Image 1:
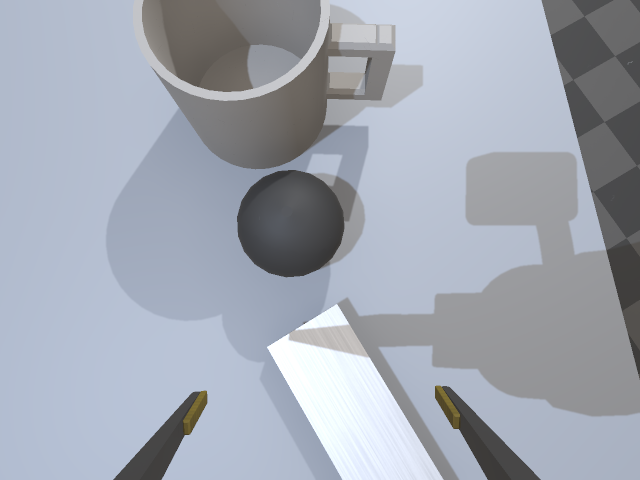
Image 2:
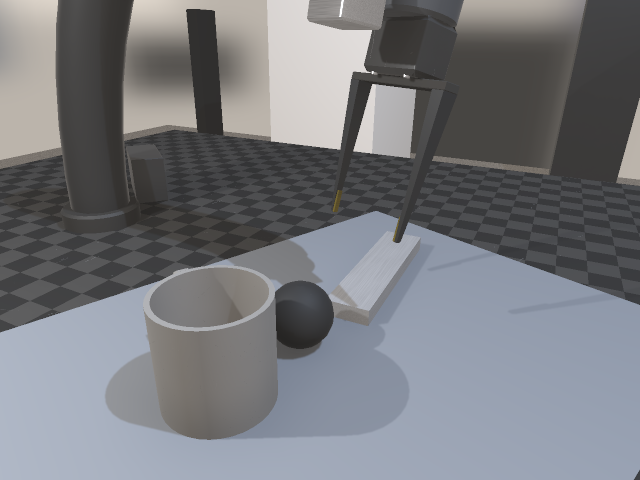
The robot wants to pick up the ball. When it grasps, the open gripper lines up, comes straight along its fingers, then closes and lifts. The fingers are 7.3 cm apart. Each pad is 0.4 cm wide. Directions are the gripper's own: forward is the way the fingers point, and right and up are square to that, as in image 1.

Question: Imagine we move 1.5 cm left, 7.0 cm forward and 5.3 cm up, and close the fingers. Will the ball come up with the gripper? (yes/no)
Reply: yes

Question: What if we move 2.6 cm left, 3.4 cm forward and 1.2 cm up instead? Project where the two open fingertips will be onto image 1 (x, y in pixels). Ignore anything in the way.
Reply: [163, 330] and [346, 326]

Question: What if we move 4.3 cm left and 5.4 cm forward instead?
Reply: [143, 342] and [305, 339]

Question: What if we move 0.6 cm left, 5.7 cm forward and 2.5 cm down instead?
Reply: [229, 391] and [387, 388]

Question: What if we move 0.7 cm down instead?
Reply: [207, 416] and [433, 411]
